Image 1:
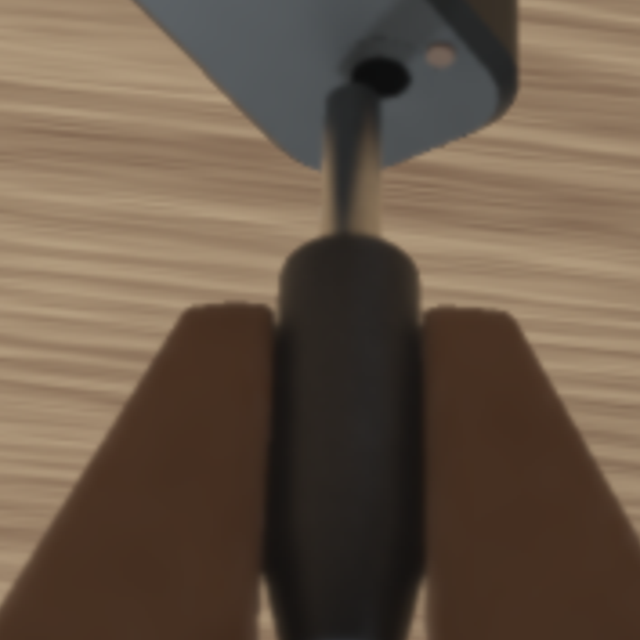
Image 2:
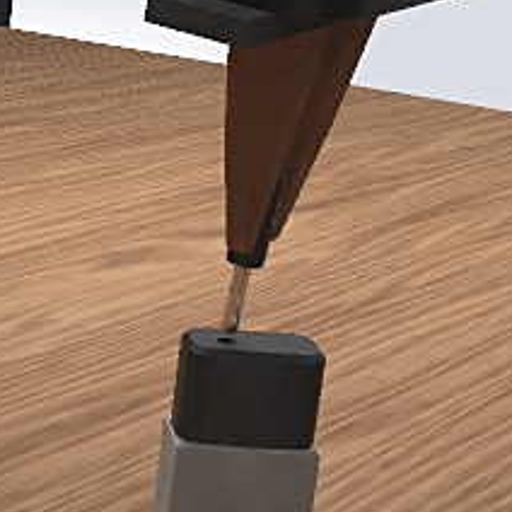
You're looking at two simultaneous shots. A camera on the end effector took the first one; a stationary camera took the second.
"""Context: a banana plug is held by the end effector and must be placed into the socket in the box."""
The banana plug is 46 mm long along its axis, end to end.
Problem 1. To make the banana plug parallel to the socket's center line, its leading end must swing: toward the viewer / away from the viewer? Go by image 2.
toward

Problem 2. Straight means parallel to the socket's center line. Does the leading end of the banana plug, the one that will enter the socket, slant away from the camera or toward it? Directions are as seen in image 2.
away

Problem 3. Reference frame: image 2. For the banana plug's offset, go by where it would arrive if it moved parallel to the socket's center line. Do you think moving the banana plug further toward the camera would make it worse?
No

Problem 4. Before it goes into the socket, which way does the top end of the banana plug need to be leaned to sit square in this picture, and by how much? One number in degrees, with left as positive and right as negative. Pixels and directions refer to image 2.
5°

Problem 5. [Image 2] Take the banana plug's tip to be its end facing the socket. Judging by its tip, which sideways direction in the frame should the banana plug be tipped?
Right
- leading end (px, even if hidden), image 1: [353, 99]
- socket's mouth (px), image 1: [381, 77]
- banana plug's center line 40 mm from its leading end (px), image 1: [343, 578]
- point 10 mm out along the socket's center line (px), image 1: [374, 185]
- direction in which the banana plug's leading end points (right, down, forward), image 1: [0.00, -0.55, 0.83]
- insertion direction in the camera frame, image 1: [0.04, -0.64, 0.76]
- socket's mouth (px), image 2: [226, 341]
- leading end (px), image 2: [228, 332]
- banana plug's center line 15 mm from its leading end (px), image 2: [242, 273]
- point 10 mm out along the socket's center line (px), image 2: [231, 300]
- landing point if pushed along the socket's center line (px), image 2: [227, 338]
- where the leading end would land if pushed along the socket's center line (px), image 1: [354, 82]

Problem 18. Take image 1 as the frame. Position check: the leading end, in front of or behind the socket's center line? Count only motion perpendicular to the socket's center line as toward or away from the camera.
behind

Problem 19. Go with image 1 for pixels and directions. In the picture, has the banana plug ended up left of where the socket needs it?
Yes

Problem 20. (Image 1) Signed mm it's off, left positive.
1.9 mm
